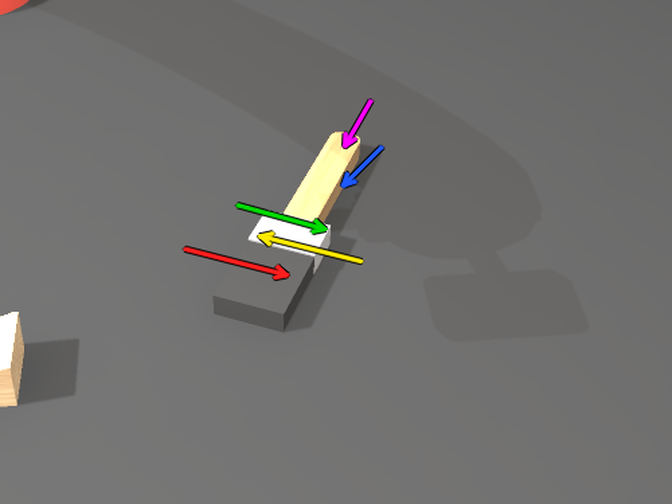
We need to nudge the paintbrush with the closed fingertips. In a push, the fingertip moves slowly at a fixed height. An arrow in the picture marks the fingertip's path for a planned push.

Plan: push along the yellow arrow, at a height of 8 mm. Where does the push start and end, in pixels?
From (361, 261) to (260, 236)

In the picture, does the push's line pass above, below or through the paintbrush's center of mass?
Below it

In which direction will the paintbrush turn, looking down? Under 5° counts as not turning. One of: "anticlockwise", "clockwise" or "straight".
clockwise
